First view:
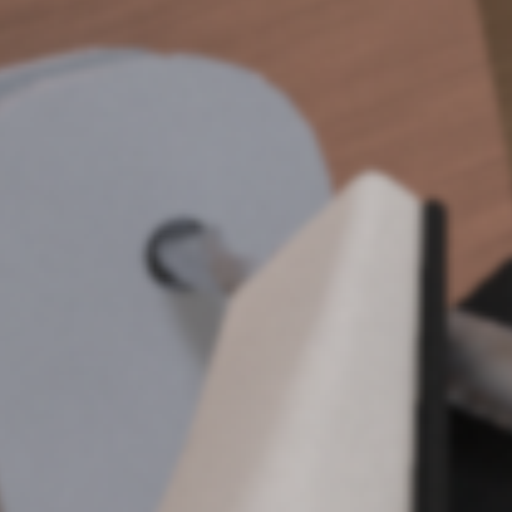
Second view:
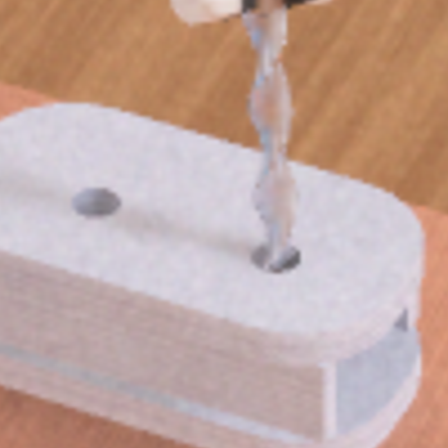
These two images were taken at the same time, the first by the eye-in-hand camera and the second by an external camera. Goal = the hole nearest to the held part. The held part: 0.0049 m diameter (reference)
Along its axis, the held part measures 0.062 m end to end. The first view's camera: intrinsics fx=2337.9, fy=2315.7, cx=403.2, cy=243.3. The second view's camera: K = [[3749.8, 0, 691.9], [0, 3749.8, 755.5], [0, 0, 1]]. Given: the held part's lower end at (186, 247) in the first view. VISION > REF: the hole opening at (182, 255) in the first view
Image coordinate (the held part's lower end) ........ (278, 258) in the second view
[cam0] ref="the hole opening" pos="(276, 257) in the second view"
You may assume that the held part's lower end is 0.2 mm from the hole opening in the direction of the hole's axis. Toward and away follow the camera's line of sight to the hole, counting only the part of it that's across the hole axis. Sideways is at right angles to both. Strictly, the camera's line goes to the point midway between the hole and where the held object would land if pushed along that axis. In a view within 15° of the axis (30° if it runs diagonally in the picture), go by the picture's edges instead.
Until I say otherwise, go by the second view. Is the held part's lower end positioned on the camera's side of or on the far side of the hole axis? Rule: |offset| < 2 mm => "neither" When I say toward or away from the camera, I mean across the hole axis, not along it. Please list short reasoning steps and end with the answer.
The second view: leading end at (278, 258), hole at (276, 257)
The first view: leading end at (186, 247), hole at (182, 255)
Let g be the gap along the axis, d the offset away from the second view's camera, and s the offset to the right in the second view
s ≈ 0.3 mm
In the second view it looks -0.2 mm out along the axis: 0.79 g + 0.61 d = -0.2
In the first view it looks -0.7 mm across the axis (down is positive): 0.88 d - 0.48 s = -0.7
Solving: g = 0.2 mm, d = -0.6 mm
So: neither
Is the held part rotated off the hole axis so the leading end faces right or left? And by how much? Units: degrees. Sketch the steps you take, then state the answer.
Leading end at (278, 258)
30 mm back along its center line: (265, 34)
If it were straight, that would be at (277, 33)
The difference has a component of 11.6 px left
At about 9.46 px/mm, that's 11.6 / 9.46 = 1.2 mm
Its rear end leans asin(1.2 / 30) = 2° that way, so its leading end points right
So: Right, 2°
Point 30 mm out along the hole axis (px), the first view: (328, 311)
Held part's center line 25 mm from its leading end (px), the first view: (318, 300)
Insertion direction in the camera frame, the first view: [-0.39, -0.11, 0.92]
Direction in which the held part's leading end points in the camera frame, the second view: [-0.03, 0.70, 0.72]
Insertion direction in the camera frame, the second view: [-0.07, 0.71, 0.70]
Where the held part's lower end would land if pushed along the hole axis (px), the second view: (278, 260)
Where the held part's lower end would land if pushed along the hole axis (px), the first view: (185, 247)
